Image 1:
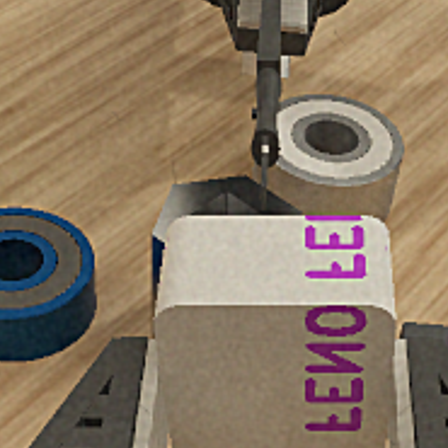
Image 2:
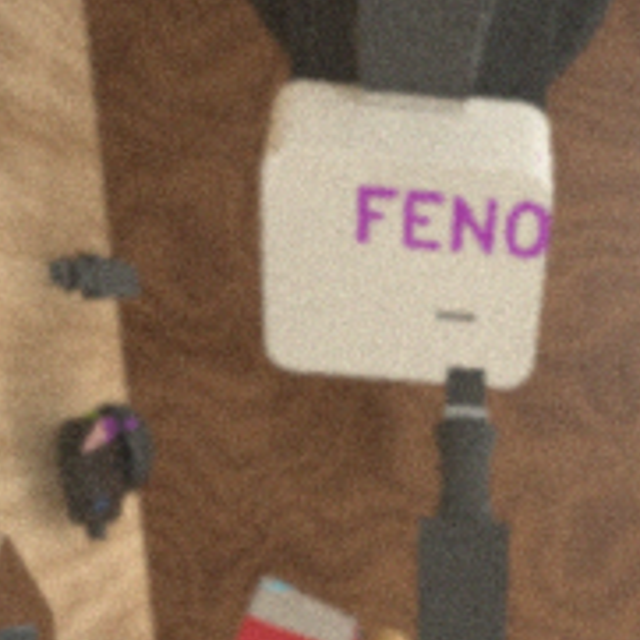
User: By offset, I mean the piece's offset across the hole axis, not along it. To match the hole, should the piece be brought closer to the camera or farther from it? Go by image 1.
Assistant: Farther

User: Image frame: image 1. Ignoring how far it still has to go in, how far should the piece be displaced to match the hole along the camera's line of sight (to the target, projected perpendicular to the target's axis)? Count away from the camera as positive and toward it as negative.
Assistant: +1.4 mm

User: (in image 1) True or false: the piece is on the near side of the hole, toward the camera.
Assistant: True

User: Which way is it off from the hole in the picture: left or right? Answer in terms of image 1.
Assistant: Right
